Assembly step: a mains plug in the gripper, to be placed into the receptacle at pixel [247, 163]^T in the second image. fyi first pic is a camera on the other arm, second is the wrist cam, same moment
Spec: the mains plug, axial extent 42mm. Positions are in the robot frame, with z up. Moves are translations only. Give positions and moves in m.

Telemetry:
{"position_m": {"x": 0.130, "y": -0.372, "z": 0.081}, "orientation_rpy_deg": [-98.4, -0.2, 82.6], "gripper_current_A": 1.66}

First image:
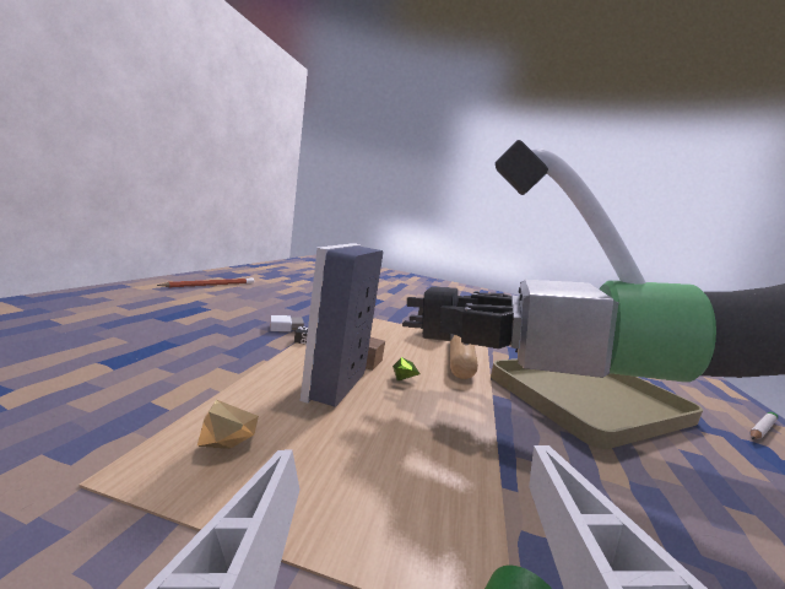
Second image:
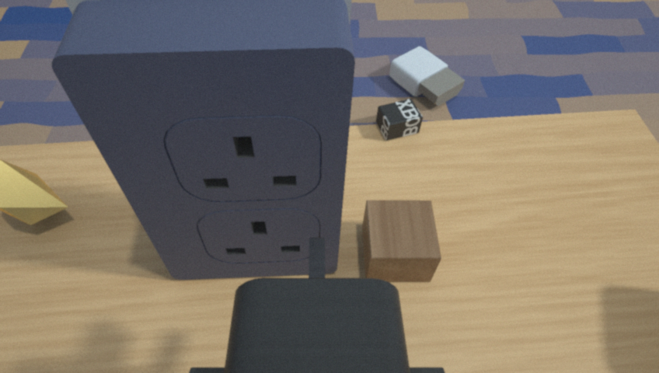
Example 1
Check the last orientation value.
[-98.4, -0.2, 82.6]
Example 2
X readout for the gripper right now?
0.130
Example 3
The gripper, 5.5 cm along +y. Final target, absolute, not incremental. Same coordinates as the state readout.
{"x": 0.130, "y": -0.317, "z": 0.081}
